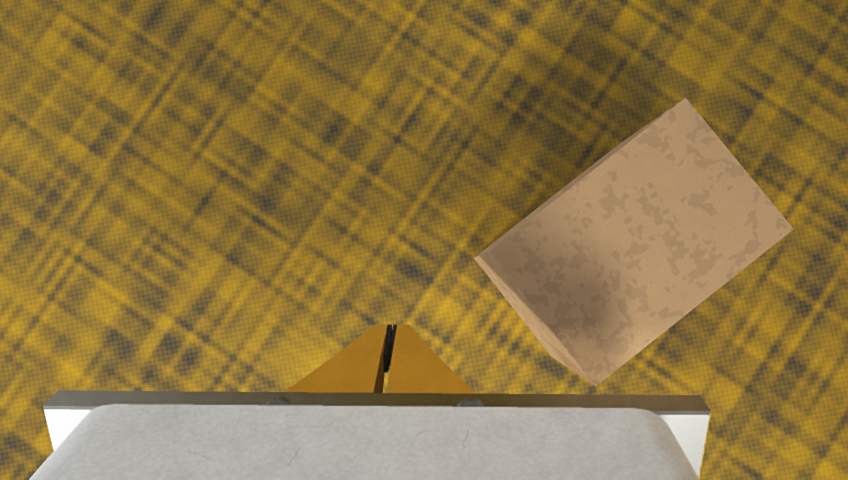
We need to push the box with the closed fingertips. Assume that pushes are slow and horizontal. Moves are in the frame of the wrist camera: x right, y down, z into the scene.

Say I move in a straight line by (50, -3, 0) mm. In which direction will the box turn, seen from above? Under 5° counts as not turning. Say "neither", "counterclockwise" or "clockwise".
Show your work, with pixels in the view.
The push goes from (392, 332) to (585, 320).
In the view, it goes mostly right.
The center of mass is at (608, 245). Projected to the push's height, it's at (628, 242).
The push's line passes below the center of mass.
Pushing right, below the center of mass, turns it counterclockwise.
Answer: counterclockwise
